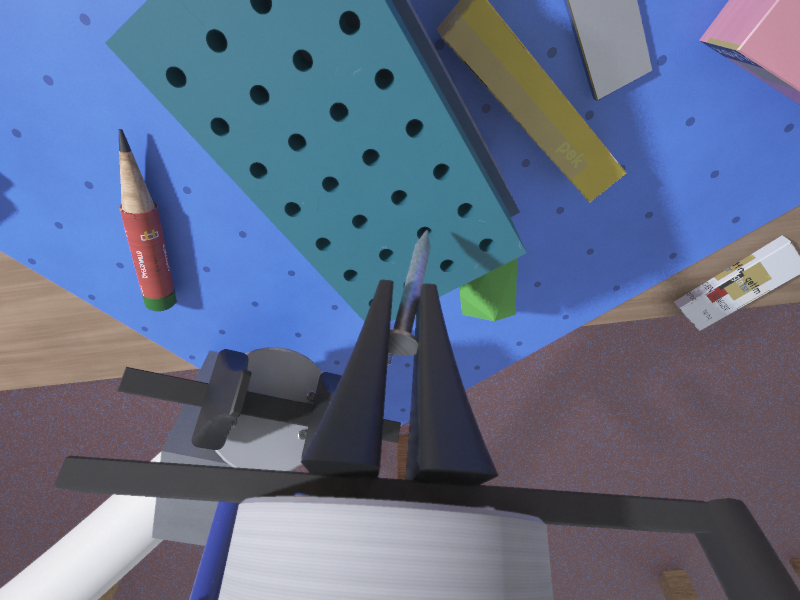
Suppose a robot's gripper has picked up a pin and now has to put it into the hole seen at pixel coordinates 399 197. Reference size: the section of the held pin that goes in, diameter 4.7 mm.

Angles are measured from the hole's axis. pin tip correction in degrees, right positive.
-13.4
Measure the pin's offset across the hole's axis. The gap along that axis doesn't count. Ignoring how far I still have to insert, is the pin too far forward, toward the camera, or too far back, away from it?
It's too far back.
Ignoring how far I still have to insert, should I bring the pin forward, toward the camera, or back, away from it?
I should bring it forward.
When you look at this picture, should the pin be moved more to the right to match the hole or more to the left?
left
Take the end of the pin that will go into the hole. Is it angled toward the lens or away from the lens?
Toward the lens
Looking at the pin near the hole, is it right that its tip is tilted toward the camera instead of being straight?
Yes
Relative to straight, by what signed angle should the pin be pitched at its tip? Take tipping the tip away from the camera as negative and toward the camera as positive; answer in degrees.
-13.9°
